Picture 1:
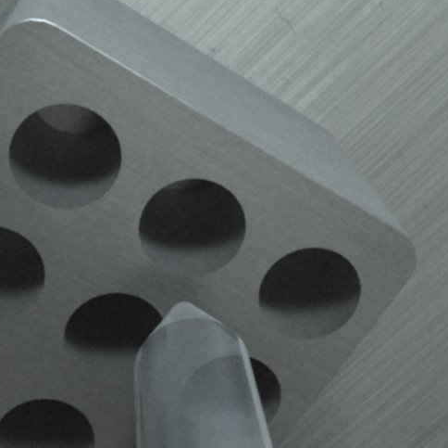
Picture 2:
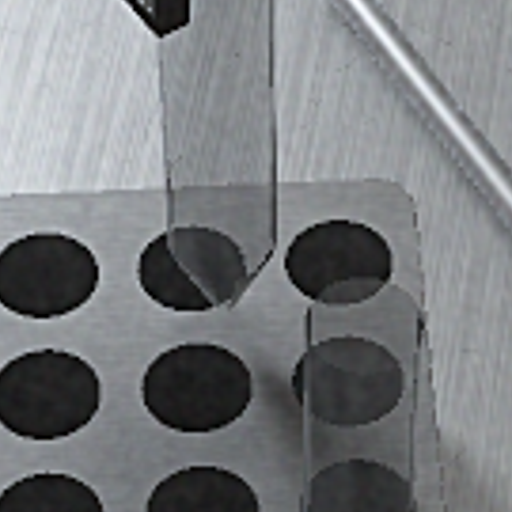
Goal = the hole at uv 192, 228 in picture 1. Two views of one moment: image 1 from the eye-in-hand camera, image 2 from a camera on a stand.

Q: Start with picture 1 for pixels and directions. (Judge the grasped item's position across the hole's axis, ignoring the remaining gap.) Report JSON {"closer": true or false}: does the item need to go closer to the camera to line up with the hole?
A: {"closer": true}
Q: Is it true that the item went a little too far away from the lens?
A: Yes
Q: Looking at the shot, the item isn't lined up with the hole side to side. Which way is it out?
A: Left
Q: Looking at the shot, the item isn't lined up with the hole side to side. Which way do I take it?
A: Right
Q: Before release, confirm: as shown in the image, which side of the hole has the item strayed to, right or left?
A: Left
